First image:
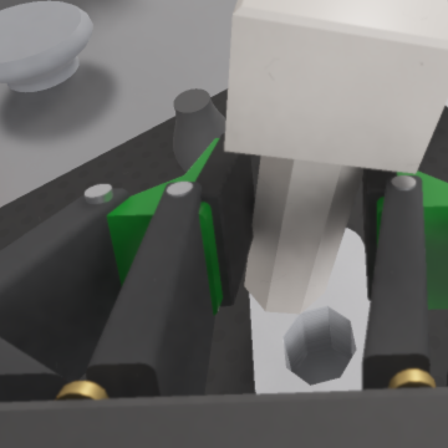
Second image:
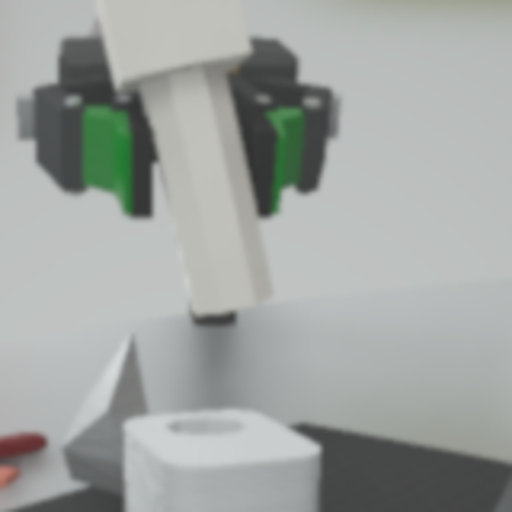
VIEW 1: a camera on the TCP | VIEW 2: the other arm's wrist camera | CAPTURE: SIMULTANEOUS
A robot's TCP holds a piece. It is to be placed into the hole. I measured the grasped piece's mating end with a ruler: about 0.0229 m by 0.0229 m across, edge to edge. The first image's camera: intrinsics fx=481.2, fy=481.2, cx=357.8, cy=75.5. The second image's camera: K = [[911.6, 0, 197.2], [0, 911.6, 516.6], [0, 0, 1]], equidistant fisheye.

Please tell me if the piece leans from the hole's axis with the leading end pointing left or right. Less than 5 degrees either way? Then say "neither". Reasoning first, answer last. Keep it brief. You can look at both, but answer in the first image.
Leading end at (286, 273)
50 mm back along its center line: (312, 158)
If it were straight, that would be at (263, 161)
The difference has a component of 48.5 px right
At about 4.45 px/mm, that's 48.5 / 4.45 = 10.9 mm
Its top leans asin(10.9 / 50) = 13° that way, so its leading end points left
Answer: Left

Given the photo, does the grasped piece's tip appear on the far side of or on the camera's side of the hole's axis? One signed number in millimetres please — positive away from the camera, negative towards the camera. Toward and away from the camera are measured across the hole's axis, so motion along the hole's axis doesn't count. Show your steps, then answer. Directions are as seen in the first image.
The first image: leading end at (286, 273), hole at (319, 343)
The second image: leading end at (232, 303), hole at (205, 425)
Let g be the gap along the axis, d the offset away from the first image's camera, and s the offset to the right in the first image
s ≈ -6.2 mm
In the first image it looks 19.5 mm out along the axis: 0.37 g + 0.93 d + 0.04 s = 19.5
In the second image it looks 35.4 mm out along the axis: 0.97 g - 0.22 d - 0.08 s = 35.4
Solving: g = 37.4 mm, d = 6.3 mm
Answer: 6.3
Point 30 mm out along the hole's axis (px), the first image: (313, 301)
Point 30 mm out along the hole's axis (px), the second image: (205, 326)
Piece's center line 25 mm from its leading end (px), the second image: (214, 219)
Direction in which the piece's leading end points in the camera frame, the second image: [0.22, 0.90, 0.37]
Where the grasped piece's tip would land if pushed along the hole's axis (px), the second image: (232, 428)
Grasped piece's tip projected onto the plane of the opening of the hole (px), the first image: (297, 328)
